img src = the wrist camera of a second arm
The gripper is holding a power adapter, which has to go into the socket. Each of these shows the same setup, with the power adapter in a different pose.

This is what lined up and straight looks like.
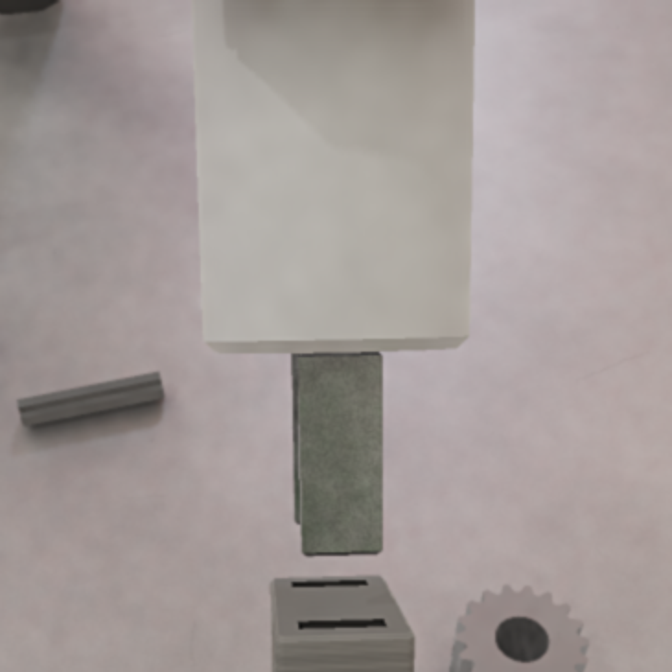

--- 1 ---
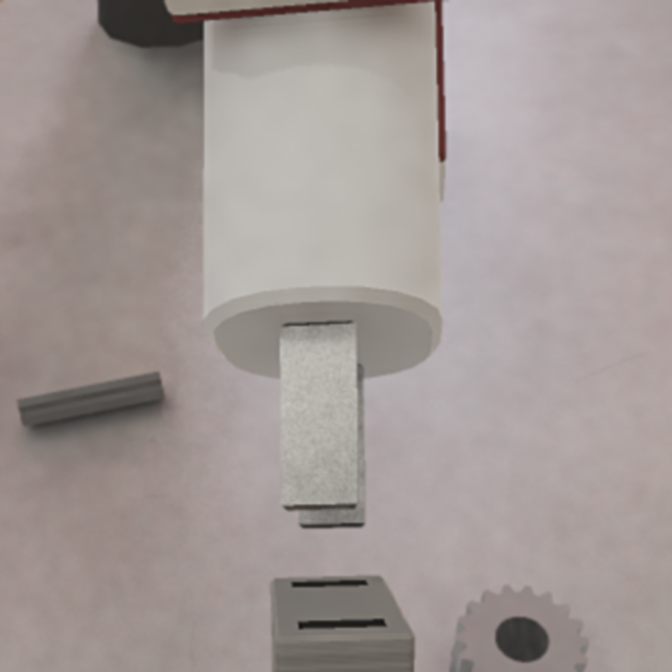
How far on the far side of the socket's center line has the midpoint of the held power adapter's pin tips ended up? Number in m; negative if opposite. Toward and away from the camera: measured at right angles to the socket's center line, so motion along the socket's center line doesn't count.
+0.003
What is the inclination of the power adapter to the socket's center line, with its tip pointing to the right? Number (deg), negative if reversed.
0
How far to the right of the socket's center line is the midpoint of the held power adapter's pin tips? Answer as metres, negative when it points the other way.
-0.001
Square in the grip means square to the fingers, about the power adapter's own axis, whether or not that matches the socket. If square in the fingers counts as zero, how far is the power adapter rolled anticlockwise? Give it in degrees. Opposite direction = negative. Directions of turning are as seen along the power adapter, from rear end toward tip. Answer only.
0
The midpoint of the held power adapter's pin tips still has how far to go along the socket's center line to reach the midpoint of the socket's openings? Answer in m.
0.007 m

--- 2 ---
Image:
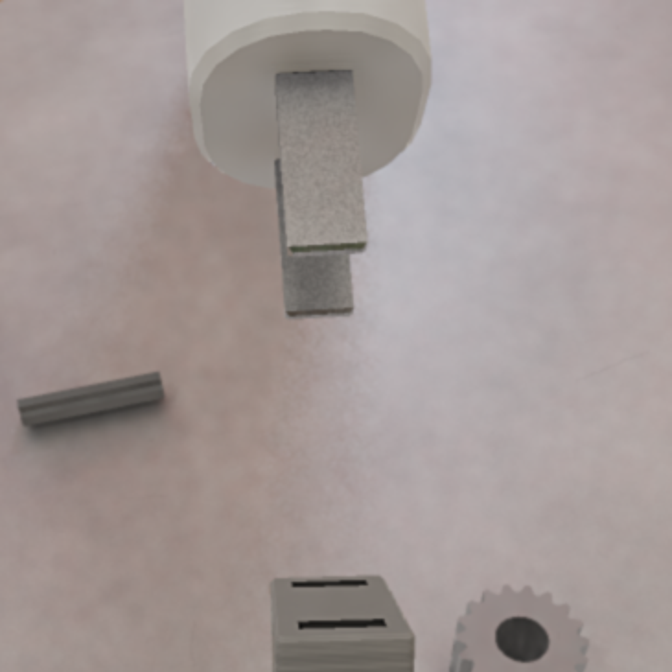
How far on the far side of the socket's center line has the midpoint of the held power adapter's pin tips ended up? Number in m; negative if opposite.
+0.004
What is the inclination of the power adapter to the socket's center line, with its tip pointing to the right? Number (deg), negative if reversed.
+4
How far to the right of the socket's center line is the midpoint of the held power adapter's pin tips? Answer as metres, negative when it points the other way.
-0.001
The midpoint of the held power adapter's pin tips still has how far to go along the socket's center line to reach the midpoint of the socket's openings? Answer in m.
0.027 m

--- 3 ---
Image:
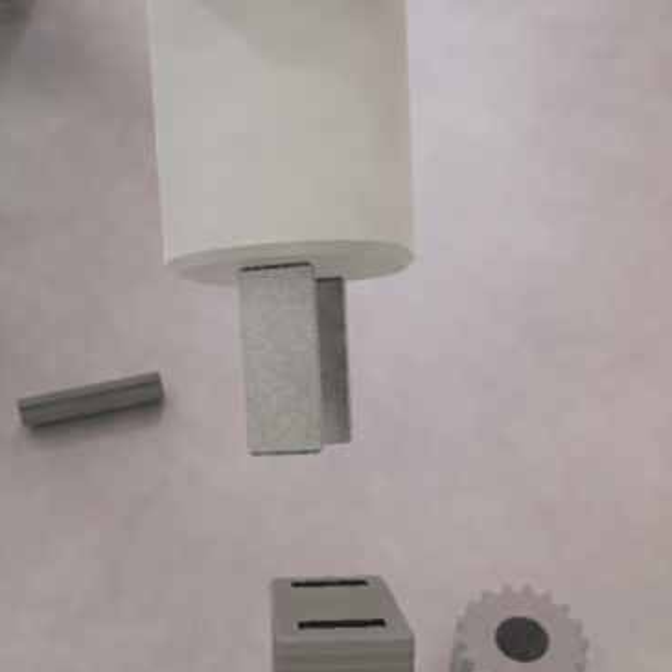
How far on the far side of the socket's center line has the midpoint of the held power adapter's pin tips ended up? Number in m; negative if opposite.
+0.008
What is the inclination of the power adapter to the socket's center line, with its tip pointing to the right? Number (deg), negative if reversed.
+2
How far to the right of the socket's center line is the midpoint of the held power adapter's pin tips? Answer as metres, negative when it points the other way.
-0.003
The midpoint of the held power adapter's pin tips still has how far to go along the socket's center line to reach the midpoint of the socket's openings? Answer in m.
0.012 m
